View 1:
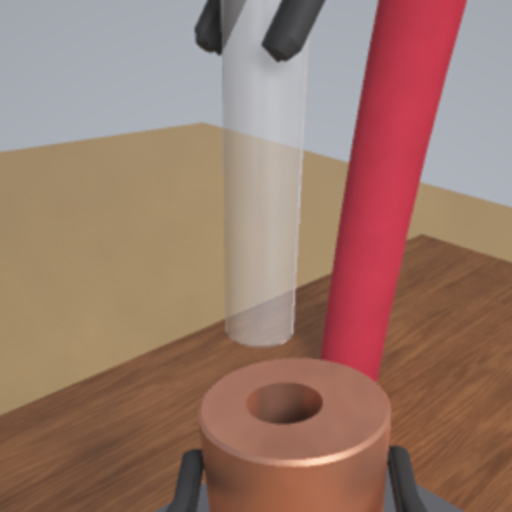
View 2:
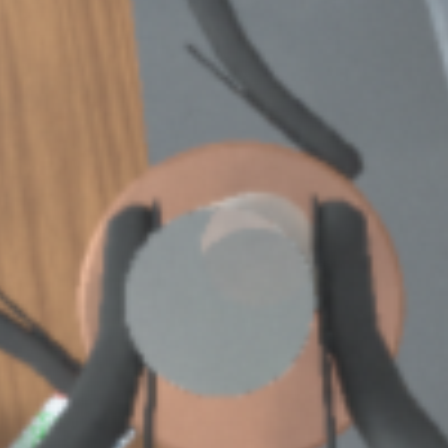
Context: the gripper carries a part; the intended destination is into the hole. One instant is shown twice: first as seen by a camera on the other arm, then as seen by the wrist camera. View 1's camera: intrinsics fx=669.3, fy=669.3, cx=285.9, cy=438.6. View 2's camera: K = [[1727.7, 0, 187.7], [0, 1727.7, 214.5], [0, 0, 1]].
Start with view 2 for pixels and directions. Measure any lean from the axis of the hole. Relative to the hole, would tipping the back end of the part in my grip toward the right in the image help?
Yes
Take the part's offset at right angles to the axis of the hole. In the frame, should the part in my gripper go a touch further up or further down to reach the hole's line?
down
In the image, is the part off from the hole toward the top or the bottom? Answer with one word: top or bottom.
top
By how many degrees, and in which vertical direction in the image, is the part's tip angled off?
3° up
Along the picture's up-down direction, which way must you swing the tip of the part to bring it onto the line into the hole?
Downward
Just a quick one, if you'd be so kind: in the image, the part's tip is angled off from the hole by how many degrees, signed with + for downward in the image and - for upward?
-3°
